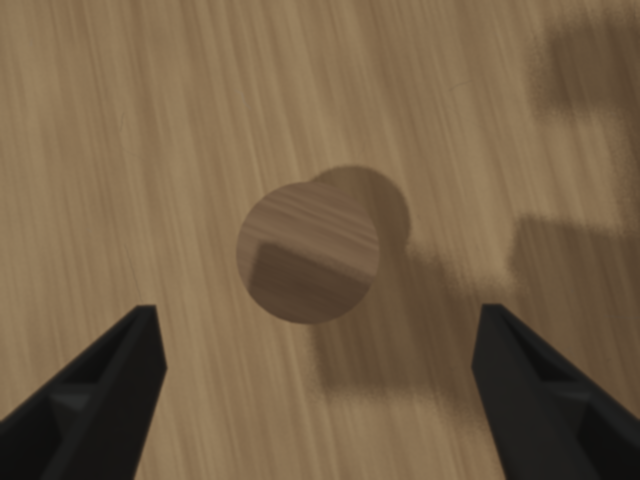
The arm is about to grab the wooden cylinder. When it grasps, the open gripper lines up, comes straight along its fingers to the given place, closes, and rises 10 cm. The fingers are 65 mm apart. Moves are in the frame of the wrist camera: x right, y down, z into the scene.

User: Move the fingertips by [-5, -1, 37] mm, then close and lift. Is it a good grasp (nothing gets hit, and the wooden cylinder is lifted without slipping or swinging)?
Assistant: No

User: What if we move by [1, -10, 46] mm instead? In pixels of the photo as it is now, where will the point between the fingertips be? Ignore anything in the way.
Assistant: [322, 274]

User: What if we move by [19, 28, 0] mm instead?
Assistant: [411, 474]

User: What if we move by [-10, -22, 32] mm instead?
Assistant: [280, 232]

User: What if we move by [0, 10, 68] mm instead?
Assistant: [319, 330]

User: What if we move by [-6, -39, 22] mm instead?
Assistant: [296, 162]

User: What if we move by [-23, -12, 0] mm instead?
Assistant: [210, 280]

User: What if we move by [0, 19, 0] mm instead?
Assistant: [319, 426]
